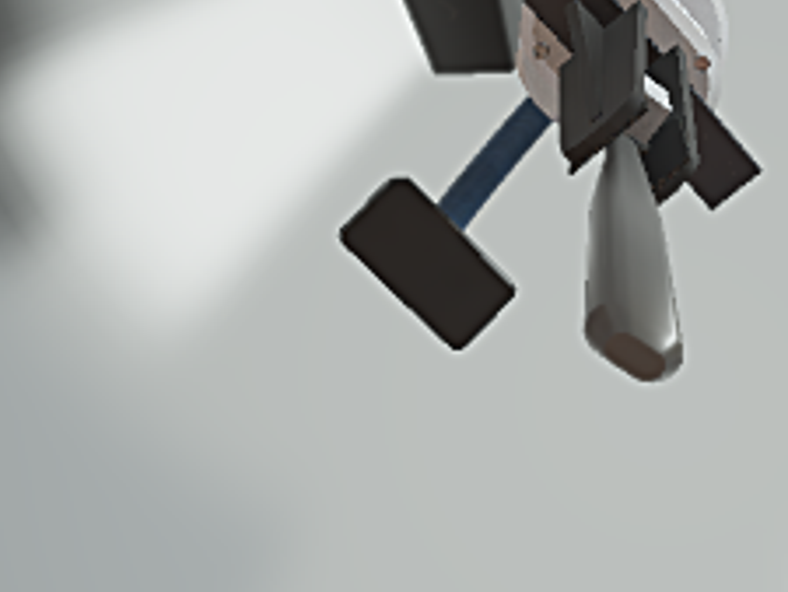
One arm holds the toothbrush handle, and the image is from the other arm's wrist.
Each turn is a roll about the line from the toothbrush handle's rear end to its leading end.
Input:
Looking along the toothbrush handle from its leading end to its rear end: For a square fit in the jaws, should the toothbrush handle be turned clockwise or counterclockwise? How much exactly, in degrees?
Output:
Clockwise, 13°

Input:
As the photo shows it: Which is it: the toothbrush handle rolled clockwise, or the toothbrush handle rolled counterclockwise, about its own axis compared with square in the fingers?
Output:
Counterclockwise

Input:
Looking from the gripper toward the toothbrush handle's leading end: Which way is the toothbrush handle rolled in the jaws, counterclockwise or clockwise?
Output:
Clockwise
